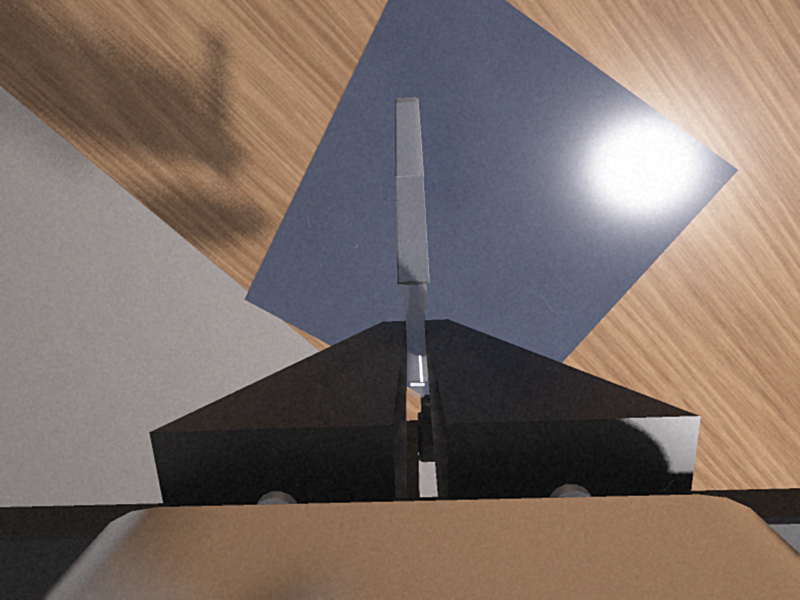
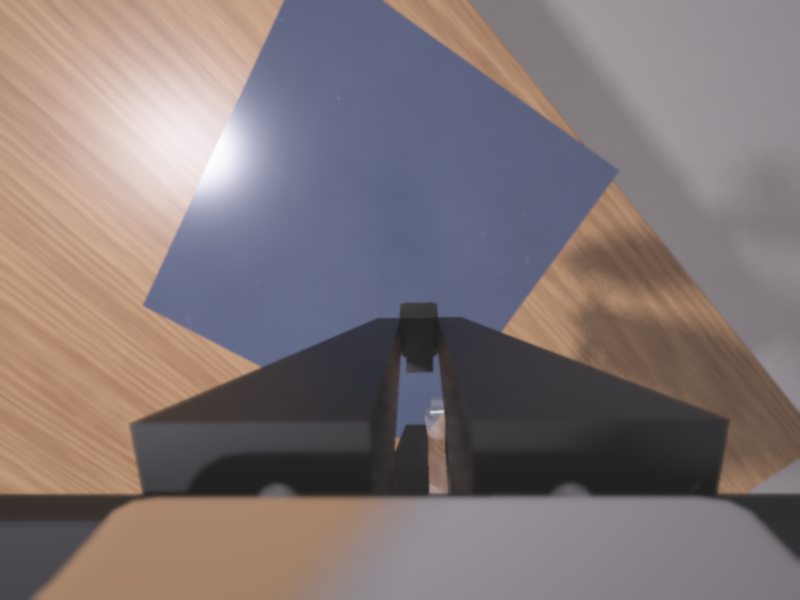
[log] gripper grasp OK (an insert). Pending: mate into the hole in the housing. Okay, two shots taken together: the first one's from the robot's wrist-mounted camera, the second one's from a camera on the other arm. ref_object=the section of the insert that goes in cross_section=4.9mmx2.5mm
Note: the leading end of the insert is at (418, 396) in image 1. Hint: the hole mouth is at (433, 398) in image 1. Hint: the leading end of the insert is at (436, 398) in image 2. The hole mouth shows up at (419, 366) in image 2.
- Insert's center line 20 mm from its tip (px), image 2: (436, 439)
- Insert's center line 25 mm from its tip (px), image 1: (415, 328)
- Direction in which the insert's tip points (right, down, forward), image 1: [0.04, 0.97, 0.23]

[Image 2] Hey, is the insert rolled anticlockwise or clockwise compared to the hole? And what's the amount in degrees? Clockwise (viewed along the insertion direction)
Hard to tell from this view: probably between 19.0° clockwise and 10.0° anticlockwise. I'd look again from closer, or from another side.
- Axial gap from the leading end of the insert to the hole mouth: 6.1 mm

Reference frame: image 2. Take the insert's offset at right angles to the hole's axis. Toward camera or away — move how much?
10.5 mm away from the camera.

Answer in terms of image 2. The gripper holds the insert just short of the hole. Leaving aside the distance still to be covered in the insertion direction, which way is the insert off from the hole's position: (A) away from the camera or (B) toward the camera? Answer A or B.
B

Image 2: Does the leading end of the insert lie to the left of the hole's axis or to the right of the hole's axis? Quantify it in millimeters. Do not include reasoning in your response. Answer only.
Right, 6.0 mm

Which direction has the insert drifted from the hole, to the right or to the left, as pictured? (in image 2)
It has drifted to the right.
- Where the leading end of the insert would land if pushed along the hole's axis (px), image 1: (418, 411)
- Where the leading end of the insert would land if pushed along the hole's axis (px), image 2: (436, 385)
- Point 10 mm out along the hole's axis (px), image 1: (432, 373)
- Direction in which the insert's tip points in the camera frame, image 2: [-0.04, -0.87, -0.49]
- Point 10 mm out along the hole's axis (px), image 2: (420, 387)

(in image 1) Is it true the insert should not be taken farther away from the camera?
No

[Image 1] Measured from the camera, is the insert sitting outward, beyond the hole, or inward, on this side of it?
Inward
